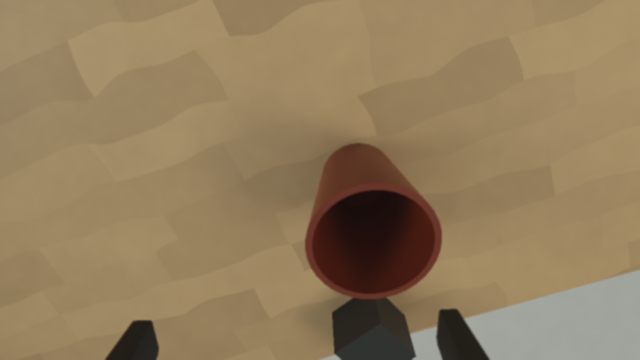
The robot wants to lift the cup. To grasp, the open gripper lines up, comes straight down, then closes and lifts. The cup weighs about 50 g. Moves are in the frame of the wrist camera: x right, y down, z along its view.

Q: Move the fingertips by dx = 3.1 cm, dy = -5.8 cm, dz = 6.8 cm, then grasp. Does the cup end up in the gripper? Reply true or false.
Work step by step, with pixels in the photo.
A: Open fingertips: (270, 170) and (461, 163)
Their height above the table: 6.3 cm
Way in: clear.
The fingers overlap it by 2.0 cm from their tips.
They meet a corner or a slope.
That's too steep for friction to hold.
Answer: false
